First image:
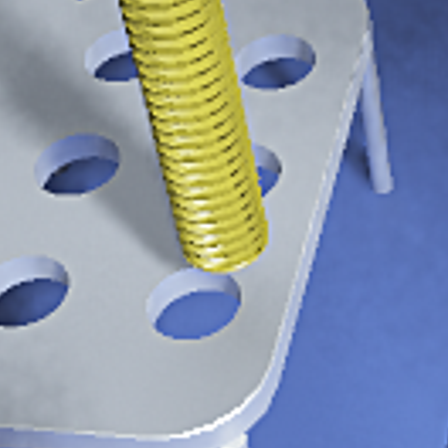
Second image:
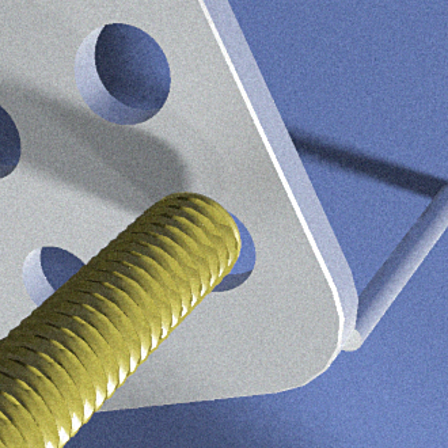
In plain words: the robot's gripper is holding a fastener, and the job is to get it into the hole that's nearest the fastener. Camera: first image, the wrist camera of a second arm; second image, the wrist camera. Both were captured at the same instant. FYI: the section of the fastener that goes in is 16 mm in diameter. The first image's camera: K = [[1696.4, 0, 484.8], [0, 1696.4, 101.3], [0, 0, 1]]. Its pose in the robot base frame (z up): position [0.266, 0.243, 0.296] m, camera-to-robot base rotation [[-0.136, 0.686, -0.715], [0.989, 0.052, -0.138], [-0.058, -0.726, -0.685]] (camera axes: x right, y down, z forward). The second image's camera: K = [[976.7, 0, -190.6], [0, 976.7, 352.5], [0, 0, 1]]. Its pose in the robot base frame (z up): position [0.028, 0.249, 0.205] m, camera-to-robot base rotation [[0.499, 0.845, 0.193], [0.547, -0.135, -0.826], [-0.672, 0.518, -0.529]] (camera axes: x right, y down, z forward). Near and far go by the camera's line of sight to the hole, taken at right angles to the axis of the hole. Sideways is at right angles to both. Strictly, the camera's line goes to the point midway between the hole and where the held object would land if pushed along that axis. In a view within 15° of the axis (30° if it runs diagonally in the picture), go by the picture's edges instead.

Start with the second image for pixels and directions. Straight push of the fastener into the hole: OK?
No. Move the fastener 3 mm toward the bottom of the picture and 8 mm away from the viewer. Then slide it straight in.
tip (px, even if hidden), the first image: (226, 242)
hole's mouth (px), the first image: (193, 302)
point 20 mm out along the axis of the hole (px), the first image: (173, 228)
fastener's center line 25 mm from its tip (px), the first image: (203, 142)
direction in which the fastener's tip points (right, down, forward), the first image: [0.05, 0.73, 0.68]
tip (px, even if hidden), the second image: (193, 235)
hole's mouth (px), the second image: (204, 248)
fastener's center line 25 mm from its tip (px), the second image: (113, 312)
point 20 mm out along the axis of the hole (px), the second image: (147, 306)
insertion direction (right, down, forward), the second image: [0.67, -0.52, 0.53]
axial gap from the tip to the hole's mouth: 10 mm
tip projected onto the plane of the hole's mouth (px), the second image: (222, 207)
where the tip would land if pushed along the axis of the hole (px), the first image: (235, 279)
